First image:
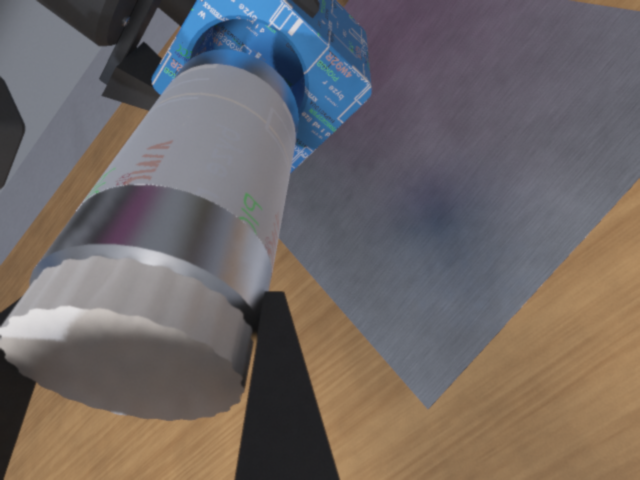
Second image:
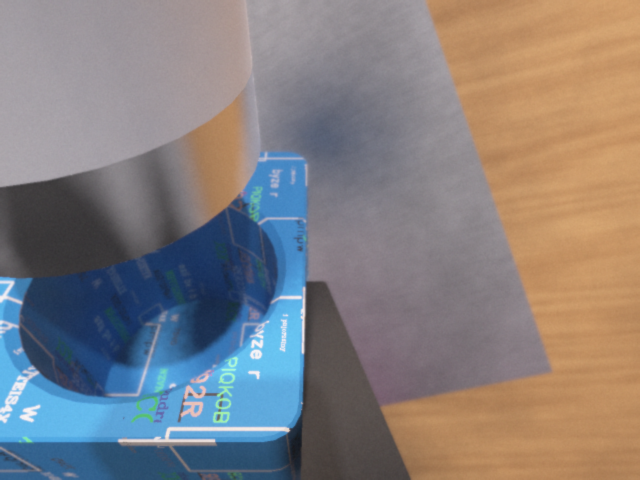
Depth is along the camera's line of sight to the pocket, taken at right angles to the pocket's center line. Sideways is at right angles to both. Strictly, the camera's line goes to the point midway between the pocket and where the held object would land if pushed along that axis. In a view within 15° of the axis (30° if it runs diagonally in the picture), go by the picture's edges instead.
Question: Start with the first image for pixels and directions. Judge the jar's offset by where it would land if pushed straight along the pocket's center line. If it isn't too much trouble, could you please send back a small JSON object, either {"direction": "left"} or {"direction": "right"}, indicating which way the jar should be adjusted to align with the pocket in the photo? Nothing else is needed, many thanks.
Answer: {"direction": "left"}

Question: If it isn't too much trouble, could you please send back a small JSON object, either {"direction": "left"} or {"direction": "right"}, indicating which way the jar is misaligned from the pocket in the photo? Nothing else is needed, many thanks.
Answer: {"direction": "right"}

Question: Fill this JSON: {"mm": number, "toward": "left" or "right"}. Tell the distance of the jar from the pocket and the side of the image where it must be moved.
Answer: {"mm": 0.6, "toward": "left"}
